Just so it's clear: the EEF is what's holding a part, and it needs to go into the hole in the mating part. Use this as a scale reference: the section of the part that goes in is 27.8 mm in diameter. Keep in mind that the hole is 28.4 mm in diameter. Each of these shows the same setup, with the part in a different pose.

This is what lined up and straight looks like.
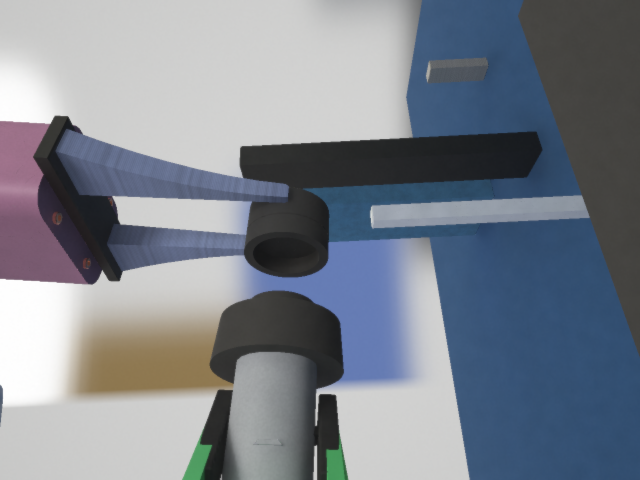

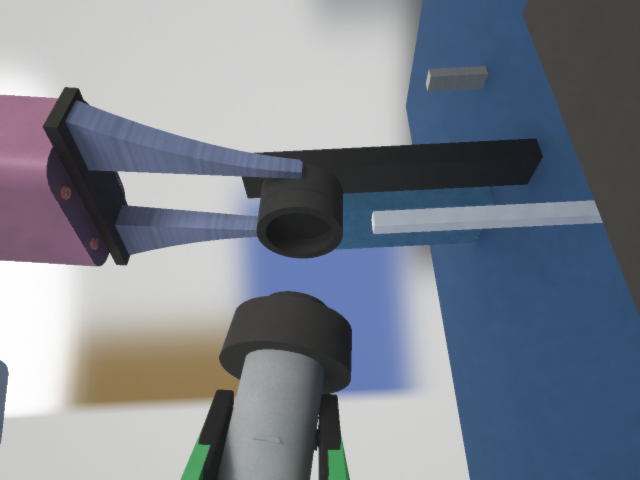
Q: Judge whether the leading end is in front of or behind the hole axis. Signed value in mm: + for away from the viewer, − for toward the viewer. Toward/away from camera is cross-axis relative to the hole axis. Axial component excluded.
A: 11.5

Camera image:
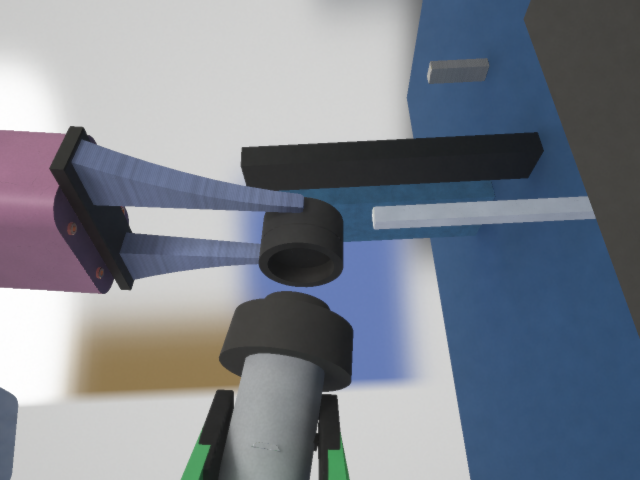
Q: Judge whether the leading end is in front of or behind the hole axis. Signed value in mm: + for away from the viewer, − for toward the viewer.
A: -3.2
